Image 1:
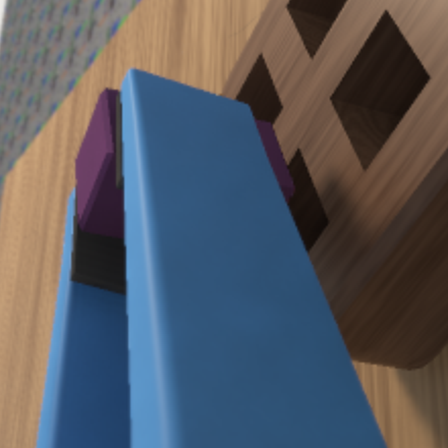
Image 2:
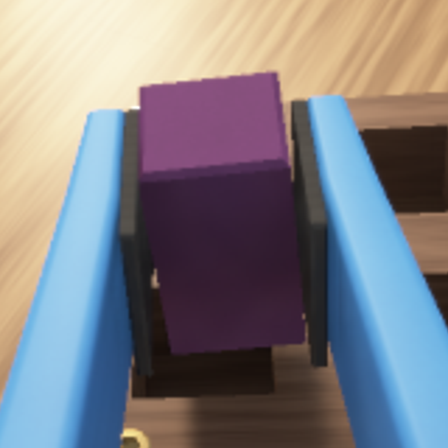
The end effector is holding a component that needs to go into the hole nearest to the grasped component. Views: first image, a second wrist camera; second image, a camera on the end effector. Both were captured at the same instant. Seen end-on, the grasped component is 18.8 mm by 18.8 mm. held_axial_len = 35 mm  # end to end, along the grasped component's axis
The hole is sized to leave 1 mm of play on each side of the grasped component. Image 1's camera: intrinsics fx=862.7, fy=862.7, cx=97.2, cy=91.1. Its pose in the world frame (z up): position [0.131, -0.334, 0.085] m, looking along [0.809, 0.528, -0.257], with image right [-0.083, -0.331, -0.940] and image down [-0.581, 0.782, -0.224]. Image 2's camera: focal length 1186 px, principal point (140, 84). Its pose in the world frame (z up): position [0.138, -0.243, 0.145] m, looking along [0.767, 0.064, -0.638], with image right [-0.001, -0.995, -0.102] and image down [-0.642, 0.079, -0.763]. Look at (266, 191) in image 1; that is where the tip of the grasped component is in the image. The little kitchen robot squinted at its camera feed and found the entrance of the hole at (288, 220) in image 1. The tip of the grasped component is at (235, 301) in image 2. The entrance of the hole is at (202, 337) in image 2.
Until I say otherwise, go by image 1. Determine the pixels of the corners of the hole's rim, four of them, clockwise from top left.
(299, 146), (329, 222), (277, 296), (253, 218)
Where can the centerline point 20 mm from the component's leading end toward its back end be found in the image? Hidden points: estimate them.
(167, 172)
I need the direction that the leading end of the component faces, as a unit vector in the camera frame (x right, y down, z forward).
[0.95, 0.20, 0.22]
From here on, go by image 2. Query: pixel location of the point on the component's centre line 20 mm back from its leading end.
(221, 203)
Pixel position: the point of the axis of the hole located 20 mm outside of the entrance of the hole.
(192, 247)
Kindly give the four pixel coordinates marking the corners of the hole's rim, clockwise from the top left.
(135, 287), (268, 281), (276, 393), (131, 399)
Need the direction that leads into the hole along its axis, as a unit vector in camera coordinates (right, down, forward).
[0.10, 0.76, 0.64]
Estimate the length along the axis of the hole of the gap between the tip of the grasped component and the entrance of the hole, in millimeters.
7
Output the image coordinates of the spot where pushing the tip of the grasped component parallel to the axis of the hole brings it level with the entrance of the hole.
(238, 333)
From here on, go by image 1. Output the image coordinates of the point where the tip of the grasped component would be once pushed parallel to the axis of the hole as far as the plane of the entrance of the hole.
(300, 199)
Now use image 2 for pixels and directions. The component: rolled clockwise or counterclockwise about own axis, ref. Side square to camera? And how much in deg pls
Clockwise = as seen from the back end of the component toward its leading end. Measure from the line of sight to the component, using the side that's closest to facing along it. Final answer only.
3° clockwise
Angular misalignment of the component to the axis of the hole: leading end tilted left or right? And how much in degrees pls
2° right
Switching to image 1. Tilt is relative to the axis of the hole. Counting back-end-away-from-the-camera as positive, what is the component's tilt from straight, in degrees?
2 degrees
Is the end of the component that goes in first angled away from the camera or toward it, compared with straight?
toward
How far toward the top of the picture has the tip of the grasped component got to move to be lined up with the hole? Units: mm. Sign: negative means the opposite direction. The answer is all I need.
-5
